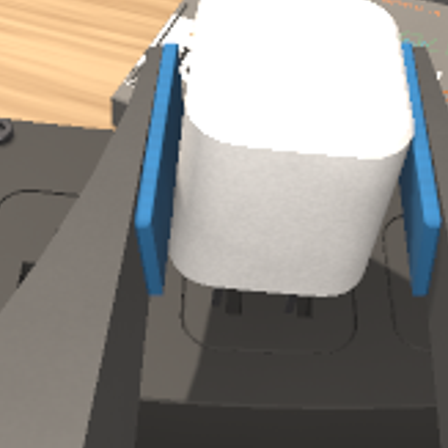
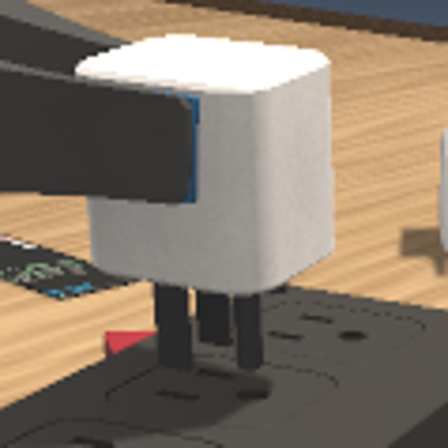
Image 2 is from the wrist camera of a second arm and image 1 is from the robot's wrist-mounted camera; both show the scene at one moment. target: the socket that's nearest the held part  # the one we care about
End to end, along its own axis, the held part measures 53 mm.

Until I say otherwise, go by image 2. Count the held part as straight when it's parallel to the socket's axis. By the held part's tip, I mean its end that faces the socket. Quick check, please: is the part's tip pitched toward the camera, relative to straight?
No
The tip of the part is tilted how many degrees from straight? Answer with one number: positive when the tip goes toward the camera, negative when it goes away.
-3°
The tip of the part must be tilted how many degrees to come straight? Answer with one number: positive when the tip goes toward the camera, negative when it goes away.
+3°
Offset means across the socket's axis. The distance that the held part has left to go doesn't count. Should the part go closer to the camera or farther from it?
Closer
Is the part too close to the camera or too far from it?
Too far
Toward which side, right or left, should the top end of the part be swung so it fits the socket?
right
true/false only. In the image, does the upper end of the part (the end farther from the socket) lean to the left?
true
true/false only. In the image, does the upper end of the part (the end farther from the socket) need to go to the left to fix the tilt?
false
